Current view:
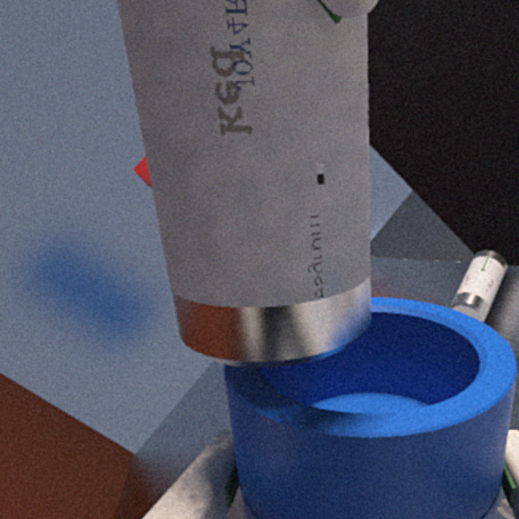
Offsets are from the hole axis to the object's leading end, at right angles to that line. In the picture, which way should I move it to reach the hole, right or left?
right

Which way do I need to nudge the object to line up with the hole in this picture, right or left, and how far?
Right, 15.5 mm

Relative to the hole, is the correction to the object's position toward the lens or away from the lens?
Away from the lens
